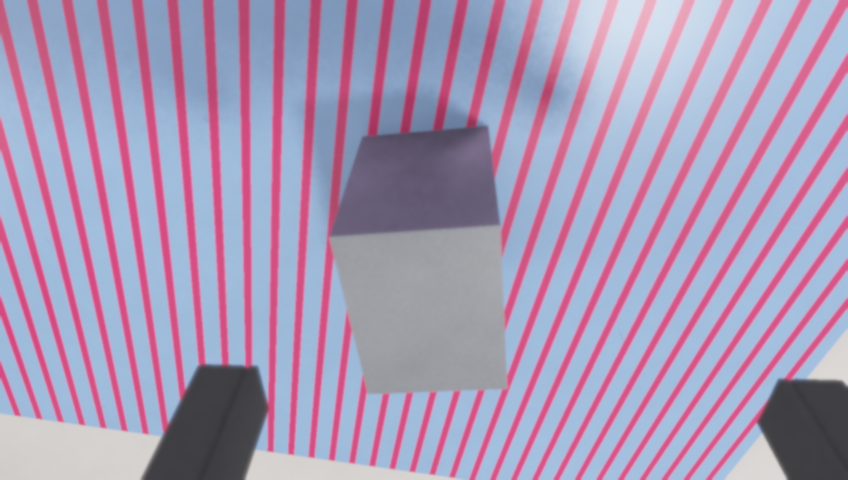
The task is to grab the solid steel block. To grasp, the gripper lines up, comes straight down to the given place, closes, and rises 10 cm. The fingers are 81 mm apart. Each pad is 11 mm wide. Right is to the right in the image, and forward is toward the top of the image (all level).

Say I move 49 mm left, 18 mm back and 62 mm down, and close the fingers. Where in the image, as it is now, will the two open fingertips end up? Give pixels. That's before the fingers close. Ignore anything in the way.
(164, 250) and (455, 254)

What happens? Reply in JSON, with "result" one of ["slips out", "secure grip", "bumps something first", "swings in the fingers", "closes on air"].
{"result": "bumps something first"}

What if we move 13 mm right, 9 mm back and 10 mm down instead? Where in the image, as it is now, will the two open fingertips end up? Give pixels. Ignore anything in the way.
(354, 378) and (796, 389)

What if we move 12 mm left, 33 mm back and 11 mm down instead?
(248, 447) and (627, 459)
